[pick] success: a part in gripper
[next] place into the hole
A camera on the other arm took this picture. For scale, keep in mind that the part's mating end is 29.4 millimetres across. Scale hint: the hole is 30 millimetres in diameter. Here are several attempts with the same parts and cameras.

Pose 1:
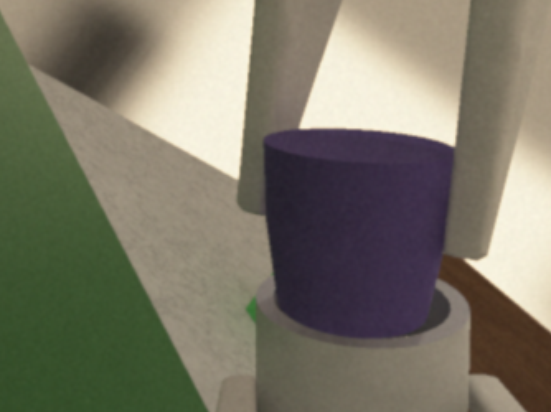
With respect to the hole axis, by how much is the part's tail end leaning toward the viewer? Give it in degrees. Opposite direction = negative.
0.3
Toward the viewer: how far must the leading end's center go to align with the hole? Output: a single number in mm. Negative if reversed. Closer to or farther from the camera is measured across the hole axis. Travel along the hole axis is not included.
-3.8

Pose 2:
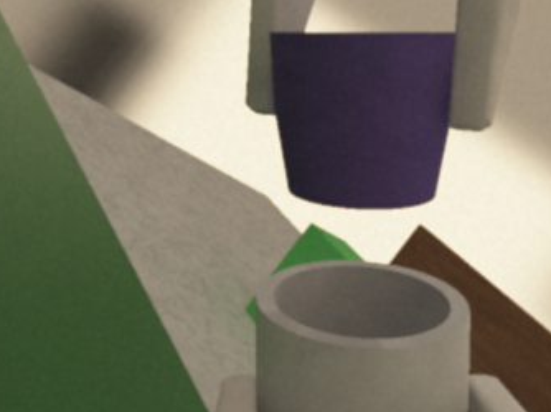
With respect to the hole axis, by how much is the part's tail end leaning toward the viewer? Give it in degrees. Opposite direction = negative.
0.0
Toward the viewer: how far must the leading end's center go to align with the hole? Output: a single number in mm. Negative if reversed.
0.0
